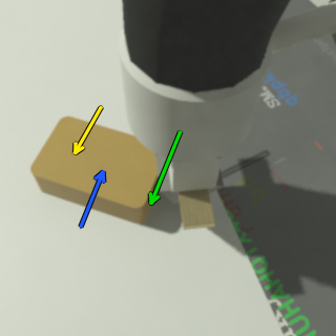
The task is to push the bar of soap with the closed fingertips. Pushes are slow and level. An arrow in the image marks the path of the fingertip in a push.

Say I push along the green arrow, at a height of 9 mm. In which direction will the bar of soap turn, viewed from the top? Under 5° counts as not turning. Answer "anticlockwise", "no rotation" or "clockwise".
clockwise

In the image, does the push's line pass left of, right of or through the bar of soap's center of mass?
Right of it

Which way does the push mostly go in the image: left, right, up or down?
down

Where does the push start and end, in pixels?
From (180, 132) to (151, 203)
